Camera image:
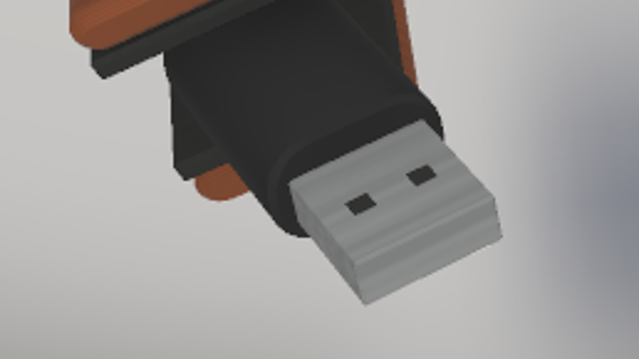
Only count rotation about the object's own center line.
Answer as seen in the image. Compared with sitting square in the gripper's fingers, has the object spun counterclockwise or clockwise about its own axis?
clockwise
